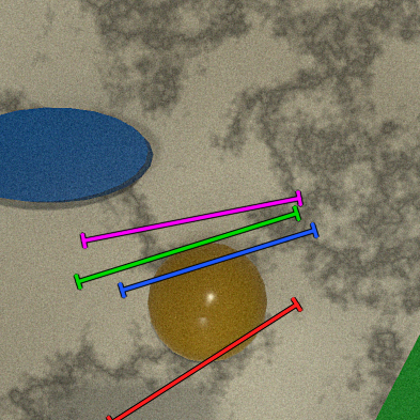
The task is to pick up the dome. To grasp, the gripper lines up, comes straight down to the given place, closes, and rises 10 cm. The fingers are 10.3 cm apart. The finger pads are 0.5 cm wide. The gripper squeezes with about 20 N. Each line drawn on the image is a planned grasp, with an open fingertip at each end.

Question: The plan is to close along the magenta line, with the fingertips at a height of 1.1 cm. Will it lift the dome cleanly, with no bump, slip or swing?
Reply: No
